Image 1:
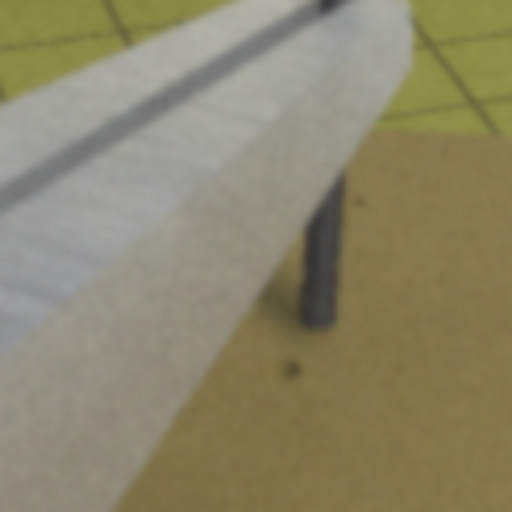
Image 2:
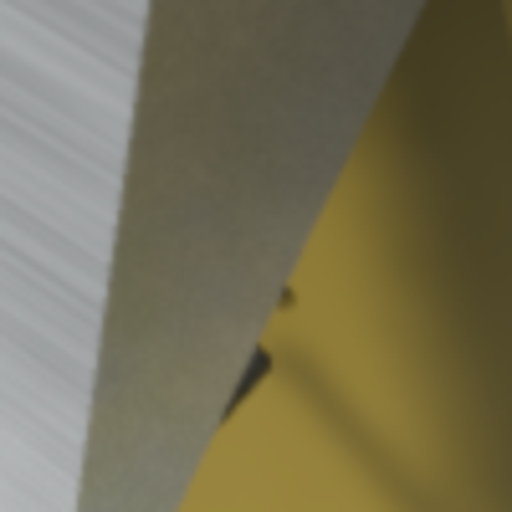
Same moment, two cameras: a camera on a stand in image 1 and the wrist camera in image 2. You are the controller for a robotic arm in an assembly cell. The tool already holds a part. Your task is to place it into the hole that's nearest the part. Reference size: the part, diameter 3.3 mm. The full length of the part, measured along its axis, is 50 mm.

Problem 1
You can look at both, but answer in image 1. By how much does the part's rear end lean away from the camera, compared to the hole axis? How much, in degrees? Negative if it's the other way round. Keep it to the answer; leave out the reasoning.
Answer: 8

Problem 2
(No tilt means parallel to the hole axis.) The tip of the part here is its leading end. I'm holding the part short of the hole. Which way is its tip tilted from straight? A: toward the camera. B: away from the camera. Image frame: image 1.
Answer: A

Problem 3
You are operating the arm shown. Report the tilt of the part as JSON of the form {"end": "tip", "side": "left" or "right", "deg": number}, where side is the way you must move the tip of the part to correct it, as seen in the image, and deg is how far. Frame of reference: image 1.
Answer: {"end": "tip", "side": "right", "deg": 6}

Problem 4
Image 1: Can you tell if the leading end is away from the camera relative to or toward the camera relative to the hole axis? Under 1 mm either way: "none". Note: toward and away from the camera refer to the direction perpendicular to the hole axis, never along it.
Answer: Away
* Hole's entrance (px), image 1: (278, 370)
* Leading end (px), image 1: (317, 325)
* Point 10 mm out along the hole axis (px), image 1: (272, 268)
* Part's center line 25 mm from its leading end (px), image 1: (334, 51)
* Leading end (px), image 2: (257, 350)
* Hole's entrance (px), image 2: (276, 292)
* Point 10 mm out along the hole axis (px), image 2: (181, 382)
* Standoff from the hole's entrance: 1.5 mm
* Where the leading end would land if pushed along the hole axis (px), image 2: (271, 337)
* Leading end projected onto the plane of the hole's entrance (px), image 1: (317, 340)
